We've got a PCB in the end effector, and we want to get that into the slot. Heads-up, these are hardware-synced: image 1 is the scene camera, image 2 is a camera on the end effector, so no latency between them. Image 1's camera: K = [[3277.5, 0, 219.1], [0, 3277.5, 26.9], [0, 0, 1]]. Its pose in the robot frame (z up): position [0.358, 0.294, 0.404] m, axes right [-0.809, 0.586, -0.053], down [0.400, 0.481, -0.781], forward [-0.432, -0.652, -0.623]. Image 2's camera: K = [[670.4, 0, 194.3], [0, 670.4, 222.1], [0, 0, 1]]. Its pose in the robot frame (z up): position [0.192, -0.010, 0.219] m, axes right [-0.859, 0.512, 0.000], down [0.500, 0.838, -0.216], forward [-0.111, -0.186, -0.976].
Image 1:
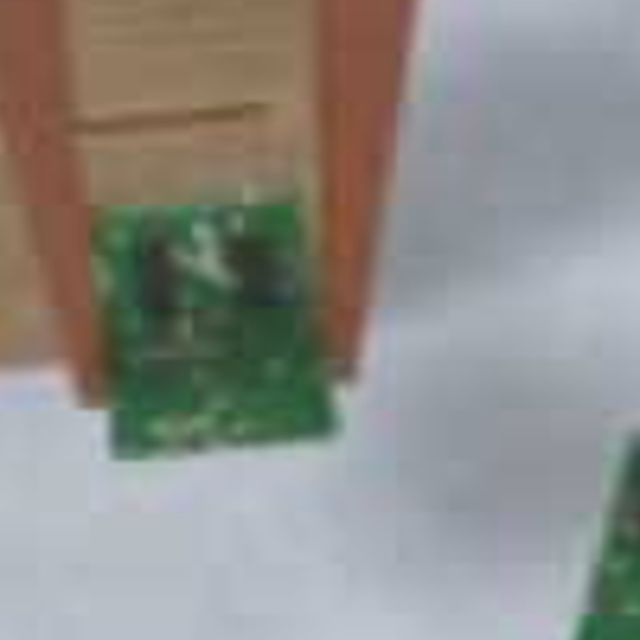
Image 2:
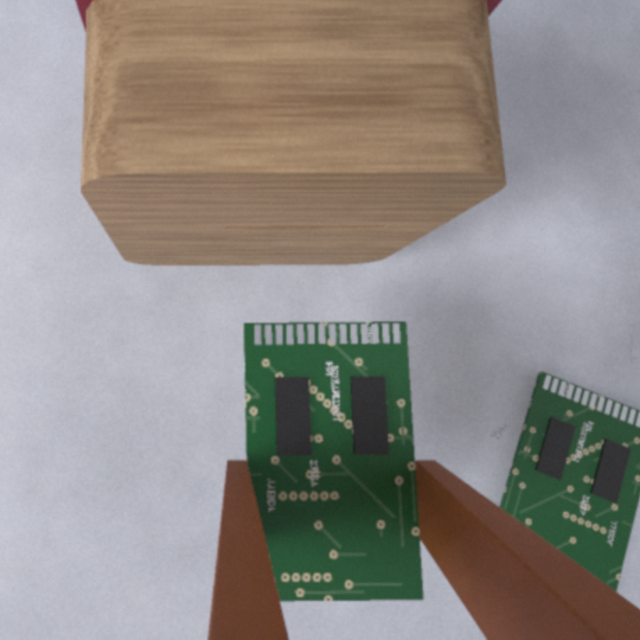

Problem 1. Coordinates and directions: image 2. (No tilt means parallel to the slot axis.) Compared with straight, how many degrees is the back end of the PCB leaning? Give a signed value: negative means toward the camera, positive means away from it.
+3°
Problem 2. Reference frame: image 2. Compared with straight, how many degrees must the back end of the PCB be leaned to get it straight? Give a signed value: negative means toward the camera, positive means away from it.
-3°
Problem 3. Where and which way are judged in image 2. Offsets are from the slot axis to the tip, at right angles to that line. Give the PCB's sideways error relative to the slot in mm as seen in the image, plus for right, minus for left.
+2.7 mm
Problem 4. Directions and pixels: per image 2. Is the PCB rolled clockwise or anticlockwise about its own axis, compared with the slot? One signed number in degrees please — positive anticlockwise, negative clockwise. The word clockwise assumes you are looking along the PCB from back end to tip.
0
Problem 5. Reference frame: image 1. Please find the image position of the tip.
[192, 196]
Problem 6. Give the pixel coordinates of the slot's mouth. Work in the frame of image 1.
[164, 122]
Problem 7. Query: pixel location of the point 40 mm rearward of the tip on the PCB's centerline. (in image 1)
[219, 400]
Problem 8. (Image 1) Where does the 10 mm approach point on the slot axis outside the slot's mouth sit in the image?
[170, 165]
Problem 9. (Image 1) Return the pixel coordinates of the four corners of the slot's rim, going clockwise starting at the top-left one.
[59, 126], [268, 105], [269, 117], [61, 138]
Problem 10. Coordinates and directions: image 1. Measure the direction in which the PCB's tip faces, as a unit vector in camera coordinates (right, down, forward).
[-0.10, -0.65, 0.75]
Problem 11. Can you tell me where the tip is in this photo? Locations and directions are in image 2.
[324, 322]
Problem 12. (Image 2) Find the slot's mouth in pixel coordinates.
[306, 227]
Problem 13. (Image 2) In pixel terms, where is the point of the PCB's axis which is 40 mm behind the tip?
[333, 548]
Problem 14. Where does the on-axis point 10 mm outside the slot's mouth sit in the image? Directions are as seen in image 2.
[308, 278]
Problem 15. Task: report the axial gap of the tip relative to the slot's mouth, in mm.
18.5 mm
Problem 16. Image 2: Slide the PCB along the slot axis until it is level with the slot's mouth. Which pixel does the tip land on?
[319, 226]
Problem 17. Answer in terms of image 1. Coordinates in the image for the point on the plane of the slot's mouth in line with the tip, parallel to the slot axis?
[181, 114]
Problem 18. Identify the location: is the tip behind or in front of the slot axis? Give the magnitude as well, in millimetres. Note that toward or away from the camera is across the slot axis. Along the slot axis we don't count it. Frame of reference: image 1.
In front, 1.0 mm
